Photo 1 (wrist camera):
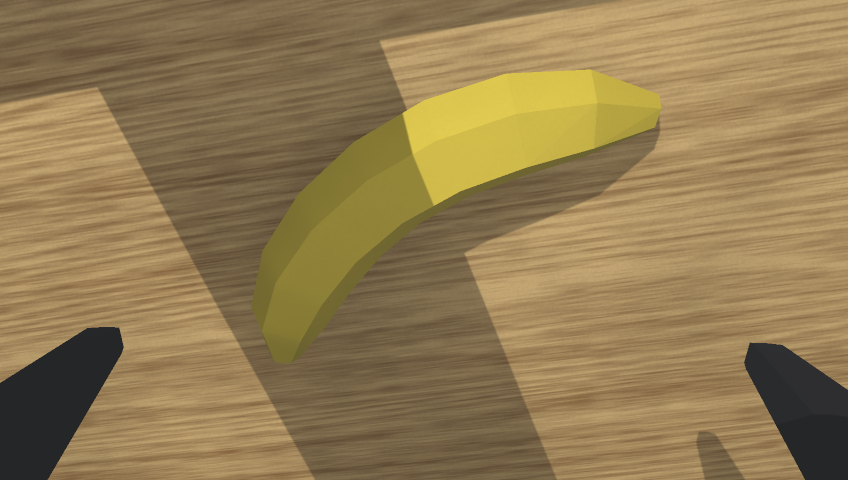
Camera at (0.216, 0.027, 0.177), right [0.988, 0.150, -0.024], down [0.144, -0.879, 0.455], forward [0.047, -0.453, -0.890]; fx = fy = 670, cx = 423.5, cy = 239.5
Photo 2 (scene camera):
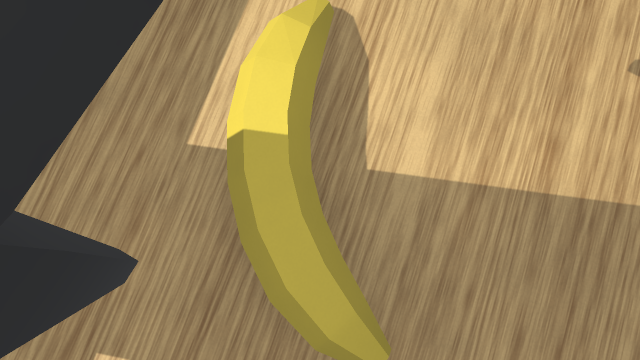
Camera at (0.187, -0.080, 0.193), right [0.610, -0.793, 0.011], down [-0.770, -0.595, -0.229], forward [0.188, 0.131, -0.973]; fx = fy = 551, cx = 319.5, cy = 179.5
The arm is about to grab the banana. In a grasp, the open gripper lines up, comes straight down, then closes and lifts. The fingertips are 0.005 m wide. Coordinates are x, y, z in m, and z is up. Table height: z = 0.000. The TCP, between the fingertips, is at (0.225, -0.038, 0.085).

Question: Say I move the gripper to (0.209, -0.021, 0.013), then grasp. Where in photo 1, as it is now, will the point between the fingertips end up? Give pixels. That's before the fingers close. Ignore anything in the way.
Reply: (383, 106)

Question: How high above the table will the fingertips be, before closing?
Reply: 0.013 m

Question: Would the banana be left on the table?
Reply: Yes.
